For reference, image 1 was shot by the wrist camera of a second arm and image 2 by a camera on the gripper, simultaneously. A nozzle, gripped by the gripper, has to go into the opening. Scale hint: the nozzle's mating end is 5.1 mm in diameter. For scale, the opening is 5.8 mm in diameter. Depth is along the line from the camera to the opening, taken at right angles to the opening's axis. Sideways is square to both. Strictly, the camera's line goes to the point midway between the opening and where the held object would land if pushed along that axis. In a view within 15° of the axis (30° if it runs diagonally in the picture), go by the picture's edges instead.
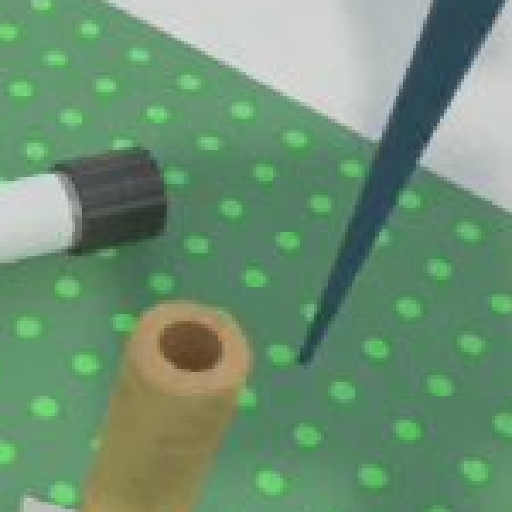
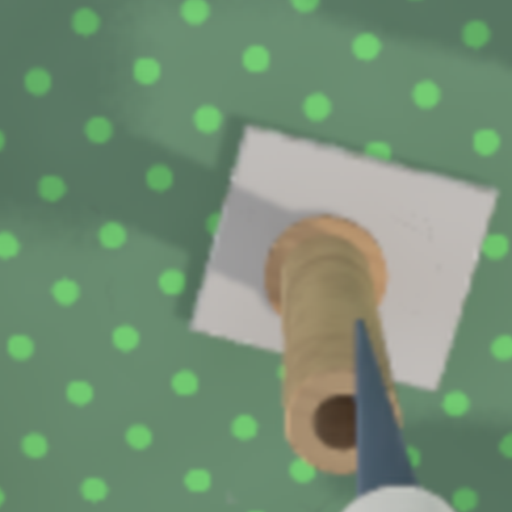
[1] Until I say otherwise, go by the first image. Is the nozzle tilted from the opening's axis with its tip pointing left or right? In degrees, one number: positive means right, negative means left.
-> 0
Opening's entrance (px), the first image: (190, 345)
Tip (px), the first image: (303, 361)
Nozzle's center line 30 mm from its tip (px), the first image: (415, 116)
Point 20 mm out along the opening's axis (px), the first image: (245, 192)
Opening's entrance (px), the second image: (343, 422)
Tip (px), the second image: (359, 324)
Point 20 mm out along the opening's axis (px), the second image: (352, 503)
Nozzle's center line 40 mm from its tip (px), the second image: (387, 487)
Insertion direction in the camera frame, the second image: [0.00, -0.05, 1.00]
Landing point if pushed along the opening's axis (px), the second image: (359, 324)
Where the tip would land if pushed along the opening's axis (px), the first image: (302, 362)
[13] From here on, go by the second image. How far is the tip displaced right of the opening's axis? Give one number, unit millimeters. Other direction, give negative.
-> +2.8
